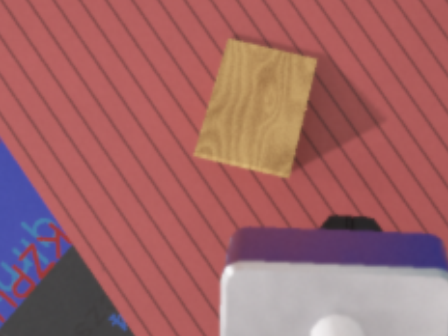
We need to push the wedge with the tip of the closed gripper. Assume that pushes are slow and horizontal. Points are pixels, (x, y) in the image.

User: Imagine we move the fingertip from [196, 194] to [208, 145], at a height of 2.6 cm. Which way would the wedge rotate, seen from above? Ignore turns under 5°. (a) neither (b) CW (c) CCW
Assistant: b

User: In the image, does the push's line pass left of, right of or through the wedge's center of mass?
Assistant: Left of it

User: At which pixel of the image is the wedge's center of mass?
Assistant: [254, 121]
